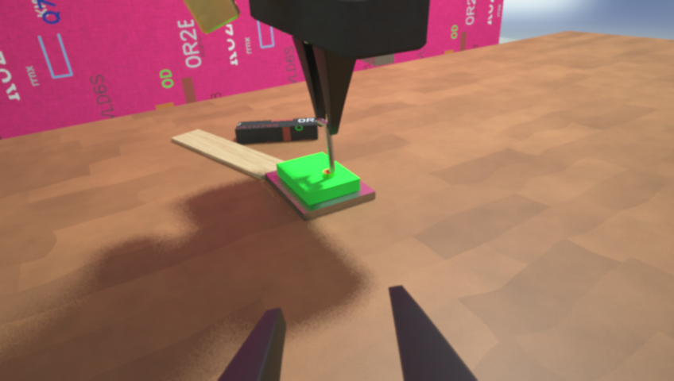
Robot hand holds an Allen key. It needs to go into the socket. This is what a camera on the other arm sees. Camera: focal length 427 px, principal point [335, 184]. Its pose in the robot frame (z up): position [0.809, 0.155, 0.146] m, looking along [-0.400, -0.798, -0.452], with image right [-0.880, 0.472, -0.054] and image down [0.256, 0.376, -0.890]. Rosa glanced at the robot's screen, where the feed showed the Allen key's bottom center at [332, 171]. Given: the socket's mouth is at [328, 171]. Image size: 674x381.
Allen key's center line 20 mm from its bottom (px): [329, 145]
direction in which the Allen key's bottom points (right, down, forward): [0.09, 0.90, 0.44]
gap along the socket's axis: 0.2 mm
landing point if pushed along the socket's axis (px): [332, 172]
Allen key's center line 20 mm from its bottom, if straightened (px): [330, 145]

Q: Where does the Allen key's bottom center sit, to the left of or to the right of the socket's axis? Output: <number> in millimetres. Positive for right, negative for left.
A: 2.5

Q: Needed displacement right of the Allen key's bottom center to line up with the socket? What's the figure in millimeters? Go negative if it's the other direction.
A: -2.5

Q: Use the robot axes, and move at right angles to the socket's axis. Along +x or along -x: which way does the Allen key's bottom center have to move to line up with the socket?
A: +x

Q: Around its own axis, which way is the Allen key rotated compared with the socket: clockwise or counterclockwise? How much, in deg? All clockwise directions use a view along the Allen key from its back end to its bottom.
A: Hard to tell from this view: probably between 56 degrees clockwise and 15 degrees counterclockwise. A closer look or another angle would help.

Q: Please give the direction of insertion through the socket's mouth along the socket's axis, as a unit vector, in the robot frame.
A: [0.00, 0.00, -1.00]

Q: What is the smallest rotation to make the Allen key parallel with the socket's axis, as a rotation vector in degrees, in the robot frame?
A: [-2, -2, 0]

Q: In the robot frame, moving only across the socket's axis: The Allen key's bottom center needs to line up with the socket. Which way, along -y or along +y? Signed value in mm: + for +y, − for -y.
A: -2.8

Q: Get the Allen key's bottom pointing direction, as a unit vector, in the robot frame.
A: [-0.03, 0.03, -1.00]
